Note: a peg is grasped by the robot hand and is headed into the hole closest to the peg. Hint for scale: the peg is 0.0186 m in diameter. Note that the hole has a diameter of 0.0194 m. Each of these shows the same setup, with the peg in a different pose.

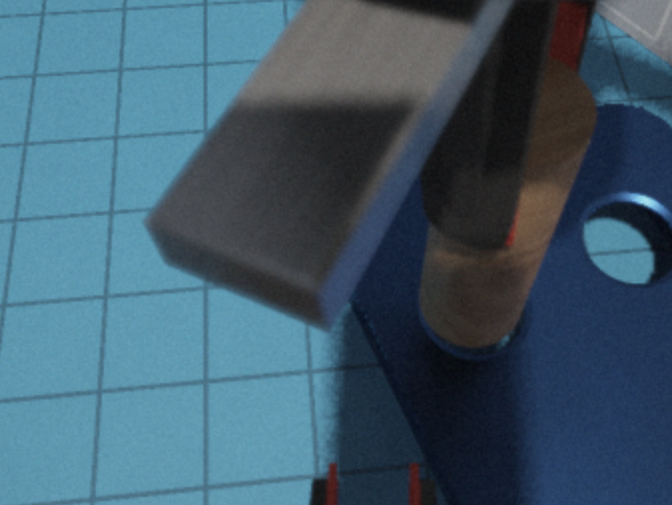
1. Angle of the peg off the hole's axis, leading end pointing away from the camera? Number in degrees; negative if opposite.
0

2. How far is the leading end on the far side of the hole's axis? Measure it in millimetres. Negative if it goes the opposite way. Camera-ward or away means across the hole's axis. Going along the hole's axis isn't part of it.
-4

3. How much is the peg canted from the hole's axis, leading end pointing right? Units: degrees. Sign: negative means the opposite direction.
0

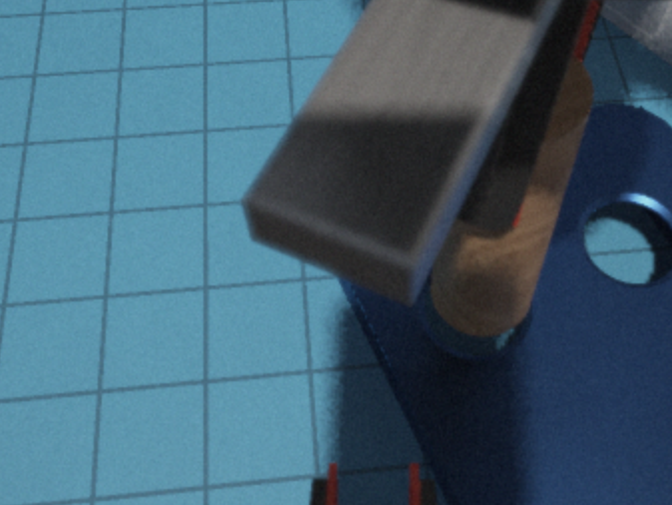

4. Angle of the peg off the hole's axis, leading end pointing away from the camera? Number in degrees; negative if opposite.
-2

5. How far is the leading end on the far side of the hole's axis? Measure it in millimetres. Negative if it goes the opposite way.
0

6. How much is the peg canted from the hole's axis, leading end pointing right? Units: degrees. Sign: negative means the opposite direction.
2

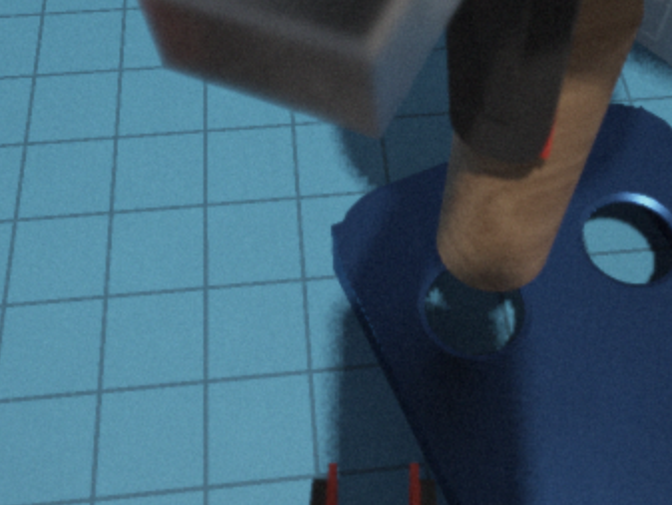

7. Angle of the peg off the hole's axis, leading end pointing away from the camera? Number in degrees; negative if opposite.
0

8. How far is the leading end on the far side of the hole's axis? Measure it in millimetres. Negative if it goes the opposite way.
0

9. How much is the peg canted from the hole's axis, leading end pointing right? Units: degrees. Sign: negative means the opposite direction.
0

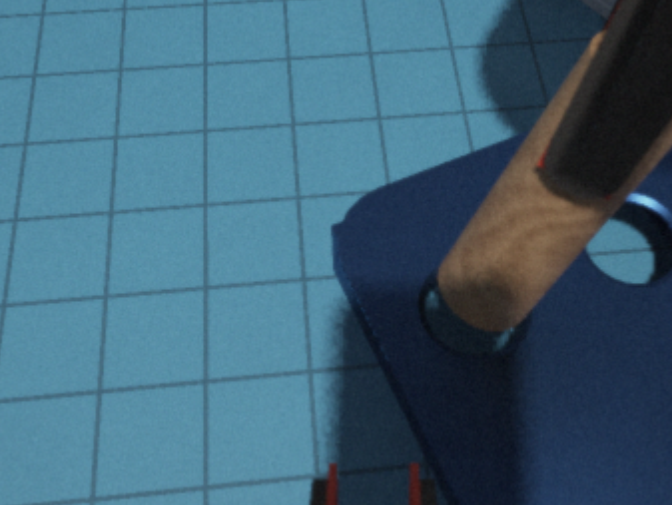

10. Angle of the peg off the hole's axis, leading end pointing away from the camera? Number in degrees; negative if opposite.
-15

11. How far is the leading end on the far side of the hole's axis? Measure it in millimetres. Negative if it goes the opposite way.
2

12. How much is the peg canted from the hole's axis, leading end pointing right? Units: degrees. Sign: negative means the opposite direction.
-15

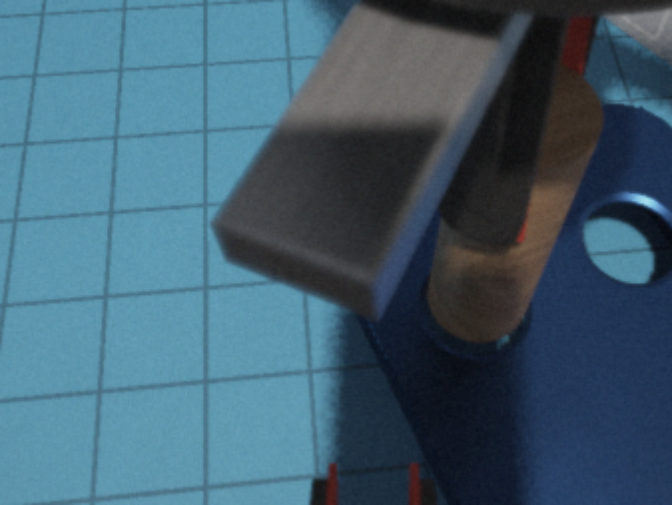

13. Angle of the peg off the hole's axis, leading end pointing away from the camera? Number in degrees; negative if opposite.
0

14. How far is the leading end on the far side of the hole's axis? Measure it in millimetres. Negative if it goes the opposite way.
0

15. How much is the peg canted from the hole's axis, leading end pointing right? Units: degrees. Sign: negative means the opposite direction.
-1

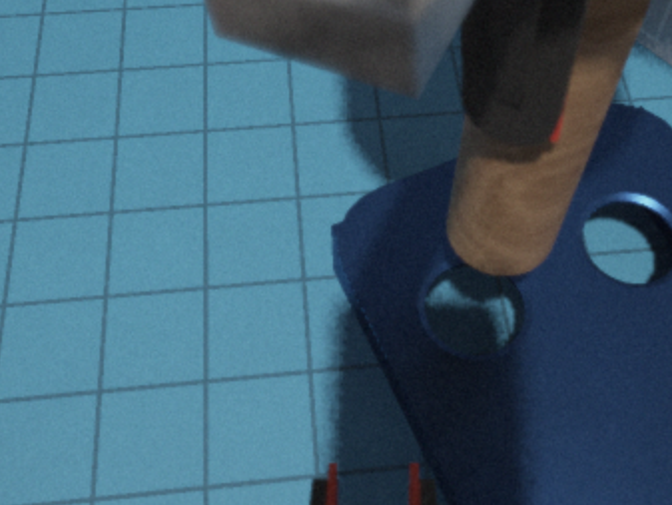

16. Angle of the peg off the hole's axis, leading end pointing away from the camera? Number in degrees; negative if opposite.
0

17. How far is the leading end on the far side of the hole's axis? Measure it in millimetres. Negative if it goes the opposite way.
4

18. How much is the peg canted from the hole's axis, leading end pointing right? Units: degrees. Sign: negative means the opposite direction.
0

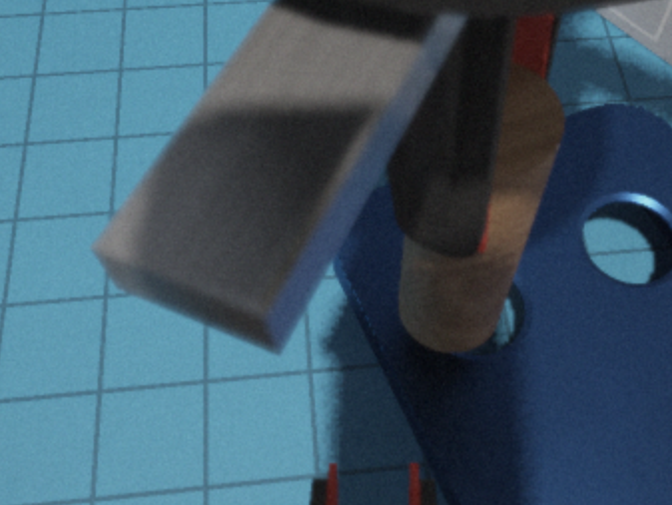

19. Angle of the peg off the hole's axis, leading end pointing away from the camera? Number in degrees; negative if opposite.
0

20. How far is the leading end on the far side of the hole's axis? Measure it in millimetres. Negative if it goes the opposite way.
-5

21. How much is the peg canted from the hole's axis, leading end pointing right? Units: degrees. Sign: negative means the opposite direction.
0

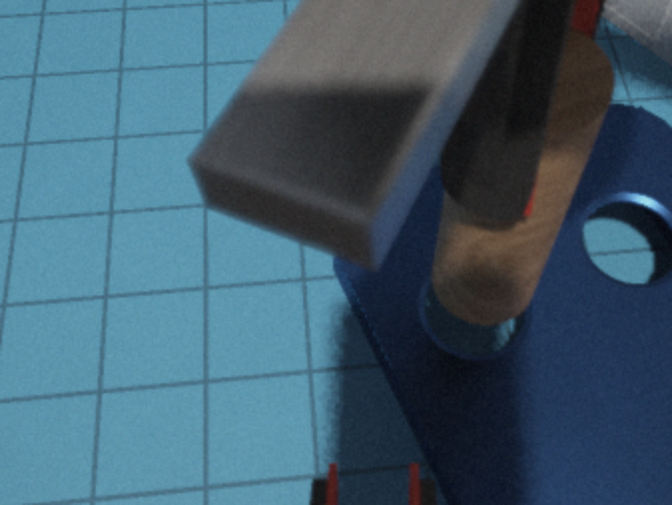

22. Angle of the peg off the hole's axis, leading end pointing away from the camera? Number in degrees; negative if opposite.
0

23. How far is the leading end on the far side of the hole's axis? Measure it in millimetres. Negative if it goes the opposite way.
0

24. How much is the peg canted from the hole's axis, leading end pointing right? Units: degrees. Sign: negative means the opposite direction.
0
